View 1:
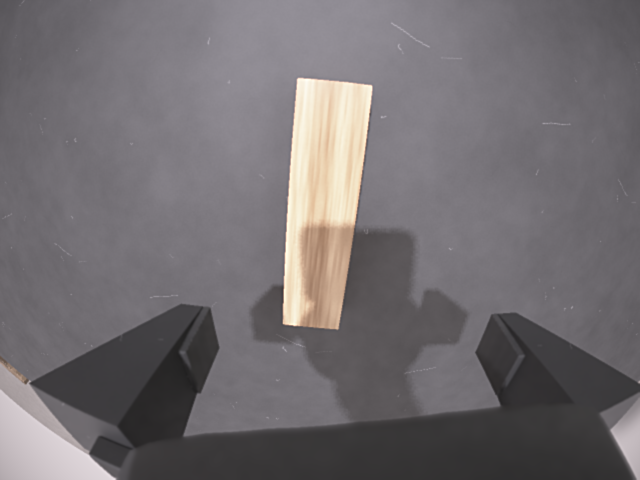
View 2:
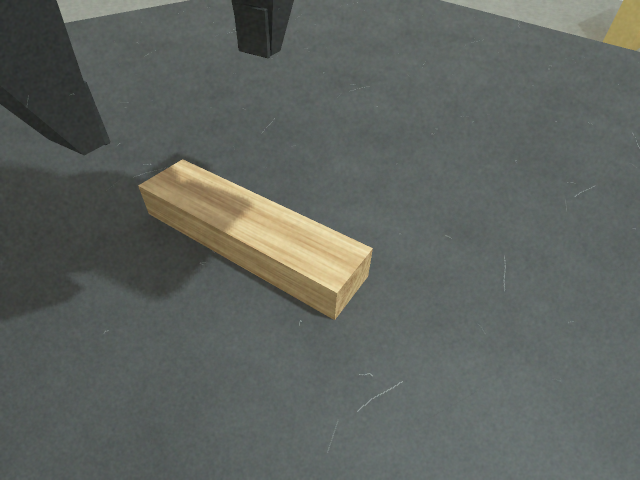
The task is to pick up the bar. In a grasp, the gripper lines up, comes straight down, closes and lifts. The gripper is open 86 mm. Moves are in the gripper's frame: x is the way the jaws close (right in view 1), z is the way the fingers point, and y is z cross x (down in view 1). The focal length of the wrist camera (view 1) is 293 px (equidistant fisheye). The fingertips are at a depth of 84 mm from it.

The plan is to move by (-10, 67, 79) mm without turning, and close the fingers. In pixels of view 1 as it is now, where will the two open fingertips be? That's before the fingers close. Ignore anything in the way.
(255, 326) and (386, 331)

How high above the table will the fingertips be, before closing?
14 mm

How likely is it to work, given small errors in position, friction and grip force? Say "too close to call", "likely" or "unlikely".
unlikely
